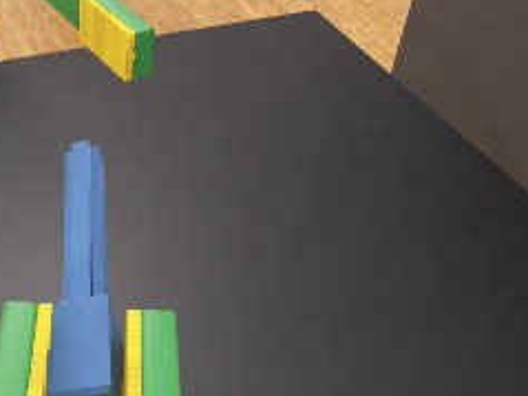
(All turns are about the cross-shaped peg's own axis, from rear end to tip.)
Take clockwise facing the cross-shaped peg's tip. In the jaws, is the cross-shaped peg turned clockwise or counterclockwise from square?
clockwise
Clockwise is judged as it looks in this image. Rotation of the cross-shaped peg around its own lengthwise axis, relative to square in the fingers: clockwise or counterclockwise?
counterclockwise
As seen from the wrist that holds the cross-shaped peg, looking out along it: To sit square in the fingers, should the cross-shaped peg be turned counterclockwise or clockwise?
clockwise
